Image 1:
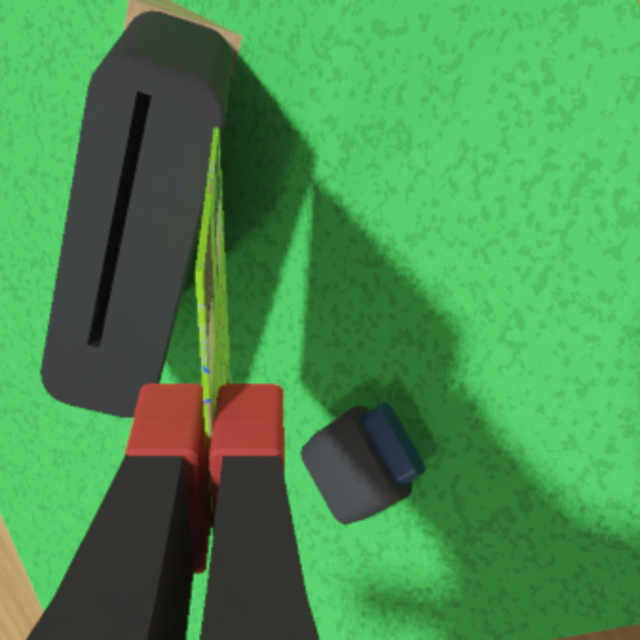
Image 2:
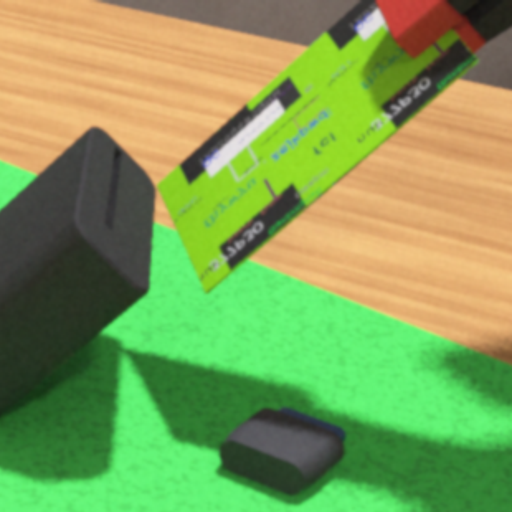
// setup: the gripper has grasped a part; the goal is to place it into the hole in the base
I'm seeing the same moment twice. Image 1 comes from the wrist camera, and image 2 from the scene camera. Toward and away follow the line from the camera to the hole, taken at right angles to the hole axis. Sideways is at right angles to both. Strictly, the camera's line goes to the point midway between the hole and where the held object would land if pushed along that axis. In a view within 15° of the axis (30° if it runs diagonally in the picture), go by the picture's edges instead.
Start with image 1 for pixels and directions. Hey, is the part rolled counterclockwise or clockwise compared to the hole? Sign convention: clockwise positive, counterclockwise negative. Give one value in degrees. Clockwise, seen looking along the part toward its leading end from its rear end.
-17
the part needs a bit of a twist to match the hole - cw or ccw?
cw
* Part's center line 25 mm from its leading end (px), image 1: (220, 306)
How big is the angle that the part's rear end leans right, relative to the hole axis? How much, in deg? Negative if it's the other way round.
0
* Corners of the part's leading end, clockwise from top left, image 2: (157, 187), (159, 189), (205, 291), (203, 290)
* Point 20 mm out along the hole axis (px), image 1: (102, 267)
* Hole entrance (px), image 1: (116, 230)
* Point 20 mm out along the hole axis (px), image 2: (170, 136)
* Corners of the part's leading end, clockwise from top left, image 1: (214, 135), (219, 135), (230, 375), (226, 375)
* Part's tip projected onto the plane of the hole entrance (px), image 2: (172, 244)
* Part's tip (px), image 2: (180, 237)
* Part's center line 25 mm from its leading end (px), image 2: (250, 175)
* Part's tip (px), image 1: (222, 263)
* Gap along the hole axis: 2.9 mm
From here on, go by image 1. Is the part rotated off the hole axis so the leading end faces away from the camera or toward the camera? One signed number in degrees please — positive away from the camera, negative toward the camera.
4
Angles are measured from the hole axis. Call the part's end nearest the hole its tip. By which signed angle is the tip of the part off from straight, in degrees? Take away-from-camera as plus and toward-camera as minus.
+4°
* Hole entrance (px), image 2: (113, 186)
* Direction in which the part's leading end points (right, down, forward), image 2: [-0.71, 0.62, 0.34]
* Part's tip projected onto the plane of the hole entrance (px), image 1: (223, 258)
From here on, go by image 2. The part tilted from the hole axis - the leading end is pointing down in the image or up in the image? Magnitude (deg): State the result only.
1 degree down
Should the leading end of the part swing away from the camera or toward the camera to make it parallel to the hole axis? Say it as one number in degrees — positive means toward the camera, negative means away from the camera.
-4
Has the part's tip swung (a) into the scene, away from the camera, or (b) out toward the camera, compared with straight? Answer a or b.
b
